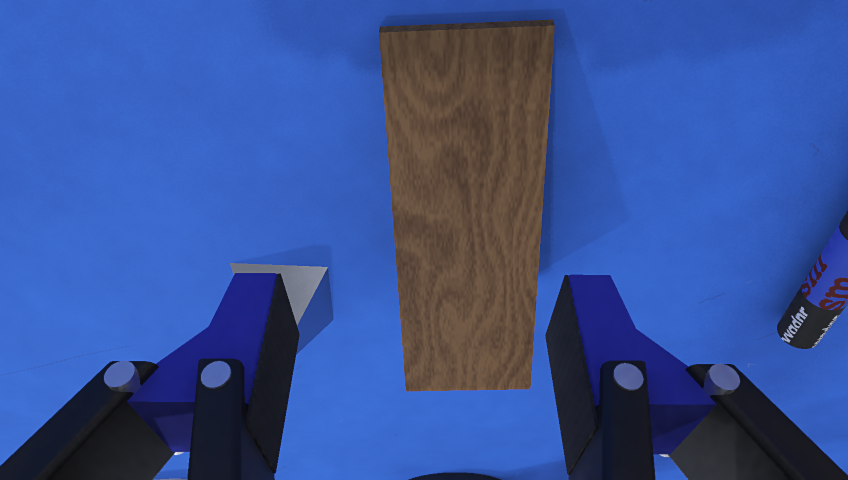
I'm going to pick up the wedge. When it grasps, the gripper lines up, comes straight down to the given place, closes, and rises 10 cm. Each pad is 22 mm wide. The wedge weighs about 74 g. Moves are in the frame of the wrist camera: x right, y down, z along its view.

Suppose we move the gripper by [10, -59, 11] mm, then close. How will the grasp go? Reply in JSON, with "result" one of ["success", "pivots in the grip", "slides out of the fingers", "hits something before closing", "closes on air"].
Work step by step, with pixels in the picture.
Open fingertips: [349, 33] and [588, 35]
Their height above the table: 19 mm
Way in: clear.
Between the pads: nothing. They close 15 mm short of it.
Answer: {"result": "closes on air"}
